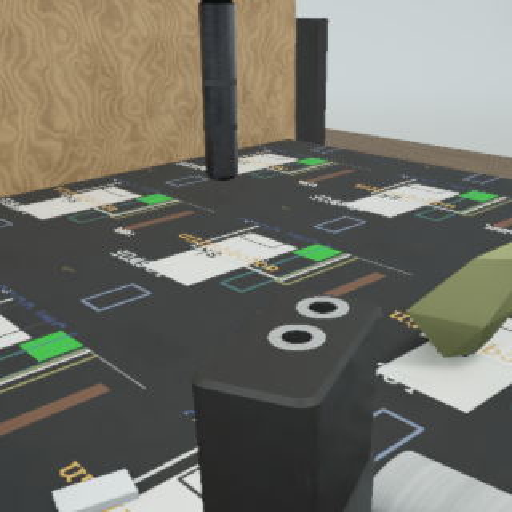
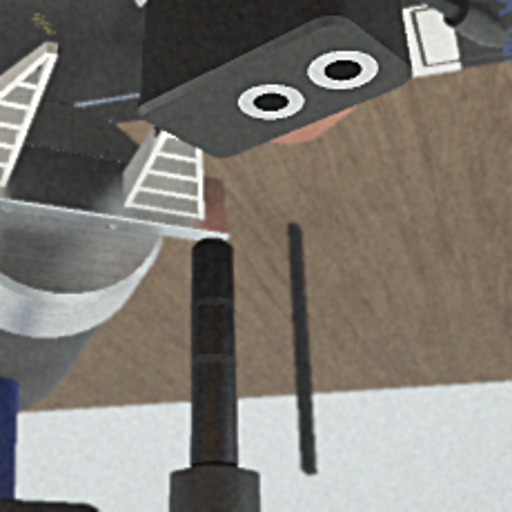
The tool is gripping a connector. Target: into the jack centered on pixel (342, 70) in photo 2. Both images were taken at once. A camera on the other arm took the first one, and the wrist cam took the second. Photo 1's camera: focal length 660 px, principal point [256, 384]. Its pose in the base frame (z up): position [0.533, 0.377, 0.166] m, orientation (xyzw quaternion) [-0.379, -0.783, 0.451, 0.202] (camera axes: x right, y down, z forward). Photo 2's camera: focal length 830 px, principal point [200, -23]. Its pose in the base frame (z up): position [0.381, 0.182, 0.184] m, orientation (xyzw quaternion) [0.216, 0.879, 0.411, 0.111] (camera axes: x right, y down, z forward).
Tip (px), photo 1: [222, 178]
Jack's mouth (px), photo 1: [322, 307]
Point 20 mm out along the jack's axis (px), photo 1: [325, 220]
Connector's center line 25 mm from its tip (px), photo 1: [217, 30]
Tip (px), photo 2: [212, 242]
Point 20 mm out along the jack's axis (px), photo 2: [354, 176]
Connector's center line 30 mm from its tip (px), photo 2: [214, 474]
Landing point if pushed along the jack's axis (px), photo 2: [213, 66]
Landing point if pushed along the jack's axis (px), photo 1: [229, 325]

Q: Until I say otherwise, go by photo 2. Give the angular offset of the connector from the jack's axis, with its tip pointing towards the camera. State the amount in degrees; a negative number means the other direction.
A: 1

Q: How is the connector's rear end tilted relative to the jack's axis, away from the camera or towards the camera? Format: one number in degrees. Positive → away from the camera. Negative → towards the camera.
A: 1

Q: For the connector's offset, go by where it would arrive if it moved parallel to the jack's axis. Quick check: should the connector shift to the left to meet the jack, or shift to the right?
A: It should shift to the right.

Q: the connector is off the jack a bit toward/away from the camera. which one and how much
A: toward, 2.7 mm

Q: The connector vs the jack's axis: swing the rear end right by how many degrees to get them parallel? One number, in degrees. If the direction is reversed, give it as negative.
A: -1

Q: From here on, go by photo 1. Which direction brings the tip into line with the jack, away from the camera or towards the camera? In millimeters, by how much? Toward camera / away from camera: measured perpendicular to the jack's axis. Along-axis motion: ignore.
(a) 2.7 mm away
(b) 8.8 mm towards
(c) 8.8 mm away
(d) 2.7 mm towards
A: c
